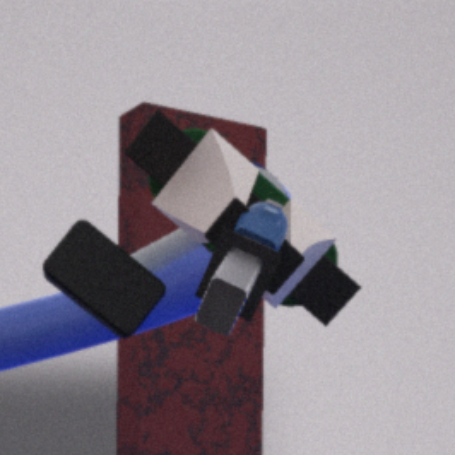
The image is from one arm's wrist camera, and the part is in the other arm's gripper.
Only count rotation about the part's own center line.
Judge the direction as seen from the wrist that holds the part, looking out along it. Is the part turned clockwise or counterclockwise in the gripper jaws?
clockwise
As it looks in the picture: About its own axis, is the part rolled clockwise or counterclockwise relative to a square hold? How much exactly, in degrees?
counterclockwise, 17°
